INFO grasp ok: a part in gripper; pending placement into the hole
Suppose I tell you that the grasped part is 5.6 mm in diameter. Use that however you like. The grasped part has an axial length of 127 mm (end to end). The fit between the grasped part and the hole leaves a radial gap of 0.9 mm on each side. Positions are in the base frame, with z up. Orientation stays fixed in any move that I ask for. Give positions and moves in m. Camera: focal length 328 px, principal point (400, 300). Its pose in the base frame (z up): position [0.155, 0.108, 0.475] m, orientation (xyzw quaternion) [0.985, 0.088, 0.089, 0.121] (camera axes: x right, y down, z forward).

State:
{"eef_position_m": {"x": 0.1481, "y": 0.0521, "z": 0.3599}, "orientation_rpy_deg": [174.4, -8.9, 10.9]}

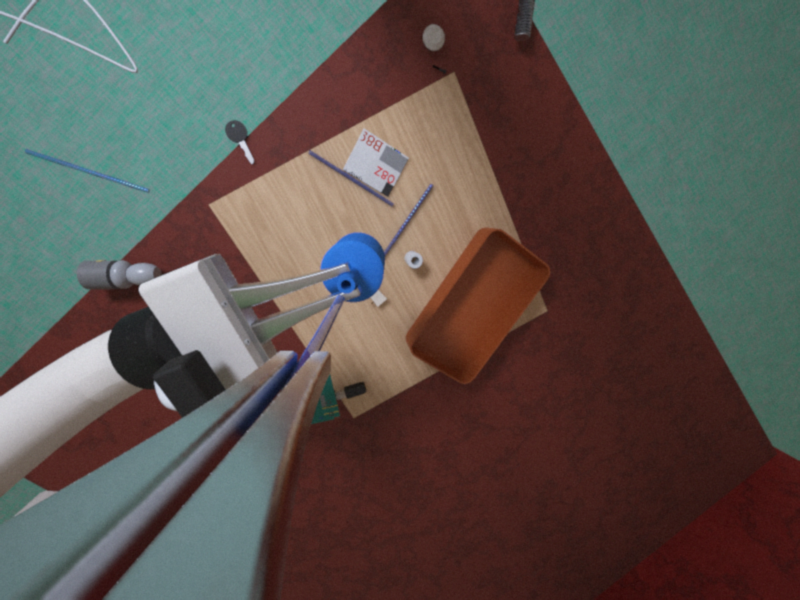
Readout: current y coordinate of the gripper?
0.0521 m
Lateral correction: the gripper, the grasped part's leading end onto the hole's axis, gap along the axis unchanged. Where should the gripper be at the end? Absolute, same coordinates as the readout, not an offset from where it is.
{"x": 0.1478, "y": 0.0535, "z": 0.3600}
